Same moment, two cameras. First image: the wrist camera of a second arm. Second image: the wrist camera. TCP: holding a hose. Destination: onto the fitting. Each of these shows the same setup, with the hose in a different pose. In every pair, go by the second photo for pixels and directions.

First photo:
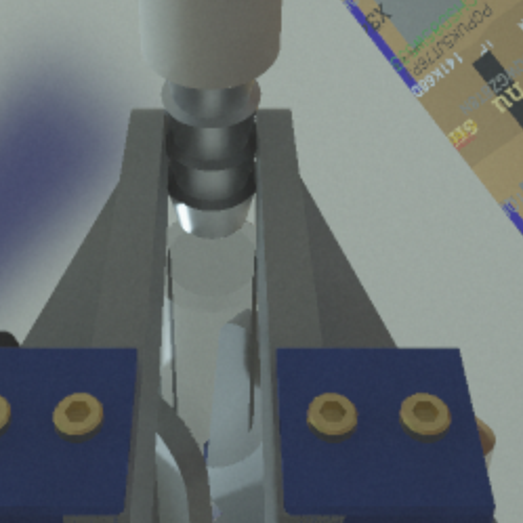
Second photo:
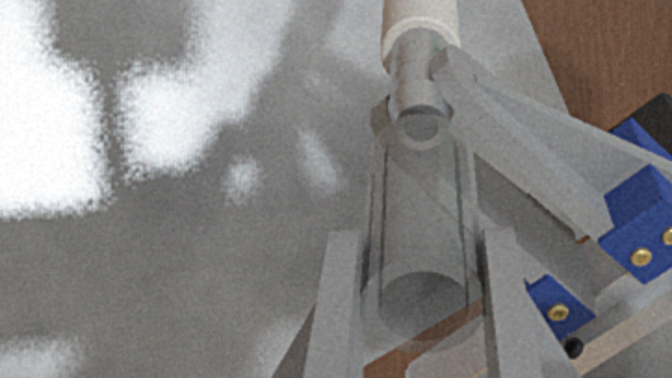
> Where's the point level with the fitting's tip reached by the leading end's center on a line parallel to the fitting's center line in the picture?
(421, 127)
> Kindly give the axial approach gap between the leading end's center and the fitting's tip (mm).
10.2 mm

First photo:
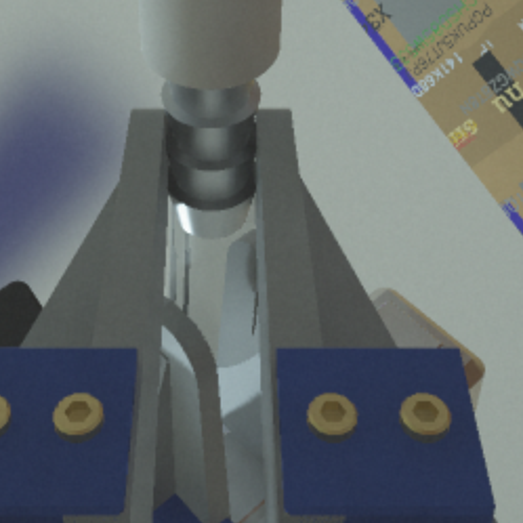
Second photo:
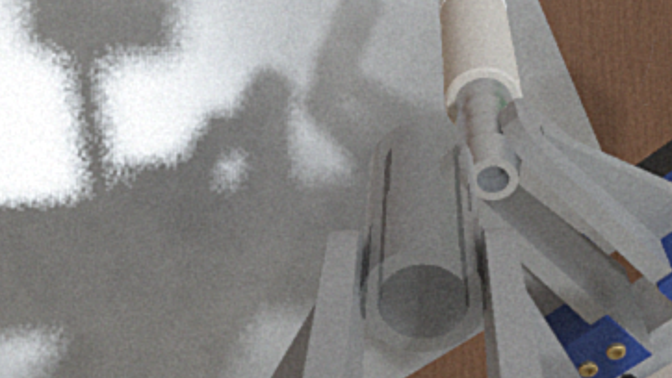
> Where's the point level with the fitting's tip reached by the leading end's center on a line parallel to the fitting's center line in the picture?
(421, 131)
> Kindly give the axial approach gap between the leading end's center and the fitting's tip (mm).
11.8 mm

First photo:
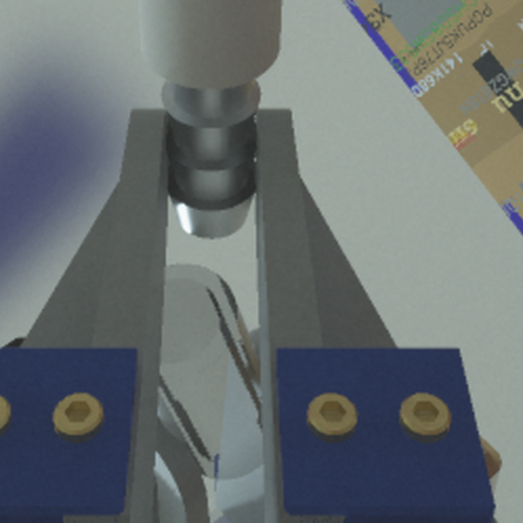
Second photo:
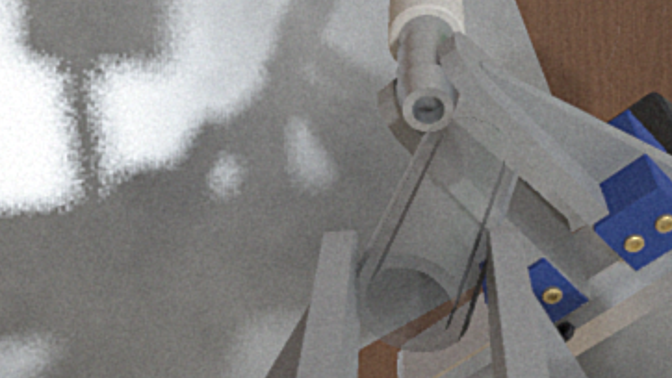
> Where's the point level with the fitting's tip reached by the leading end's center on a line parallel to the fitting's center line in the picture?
(464, 109)
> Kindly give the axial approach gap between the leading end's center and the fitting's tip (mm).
18.4 mm

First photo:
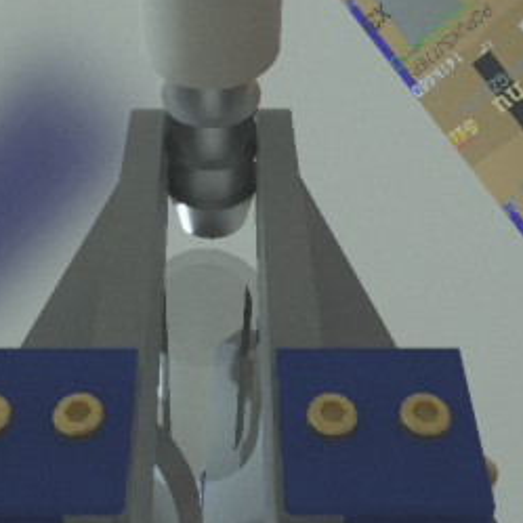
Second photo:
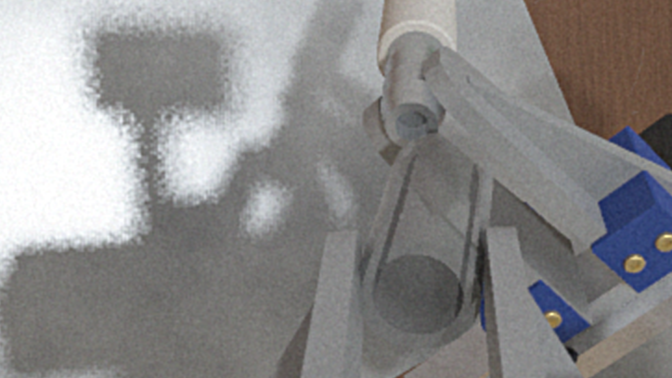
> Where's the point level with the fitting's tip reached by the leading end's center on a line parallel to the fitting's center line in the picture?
(442, 148)
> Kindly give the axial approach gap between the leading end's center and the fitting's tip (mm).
10.9 mm

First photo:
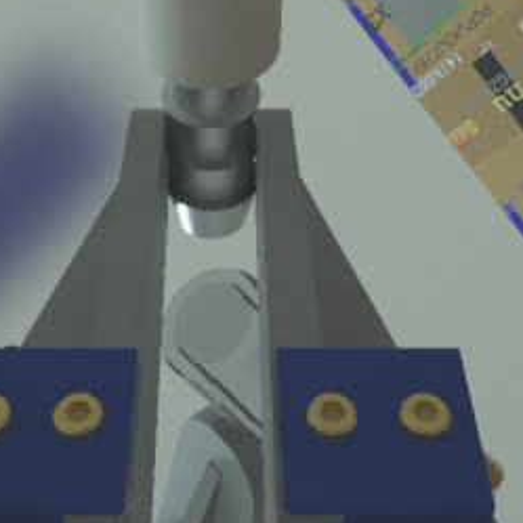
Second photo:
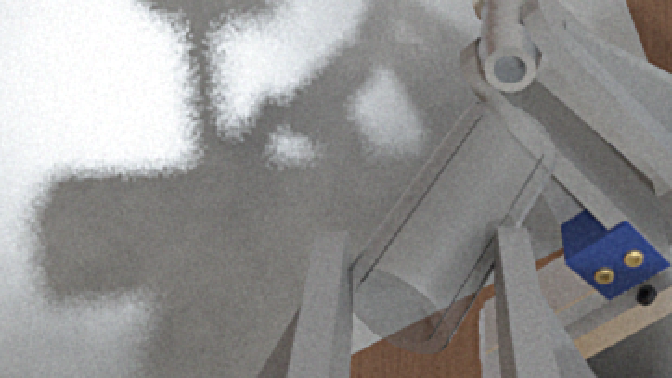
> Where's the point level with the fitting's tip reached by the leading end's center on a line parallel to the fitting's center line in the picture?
(509, 69)
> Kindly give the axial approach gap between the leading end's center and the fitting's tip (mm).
24.9 mm

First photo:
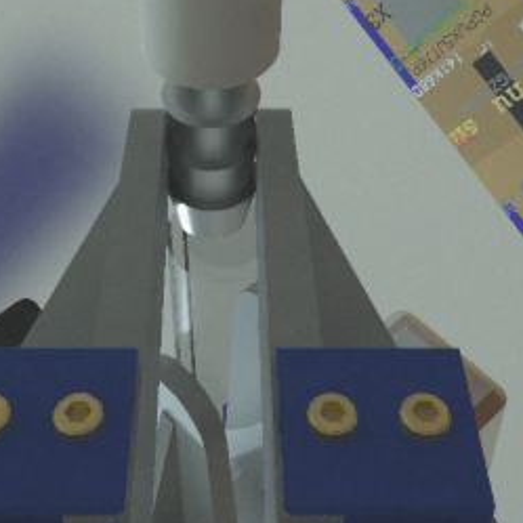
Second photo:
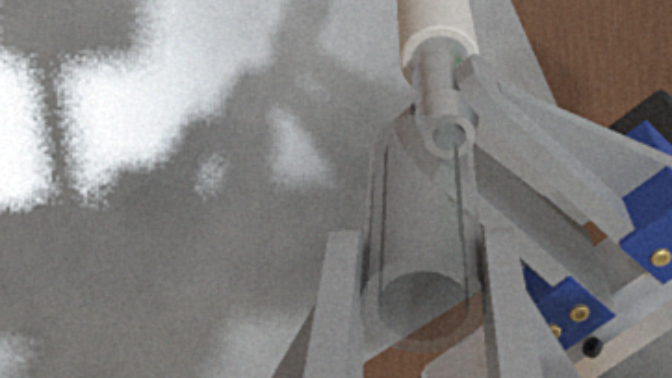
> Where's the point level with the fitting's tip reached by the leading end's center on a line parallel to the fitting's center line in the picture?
(419, 123)
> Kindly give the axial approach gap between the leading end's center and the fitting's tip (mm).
11.4 mm
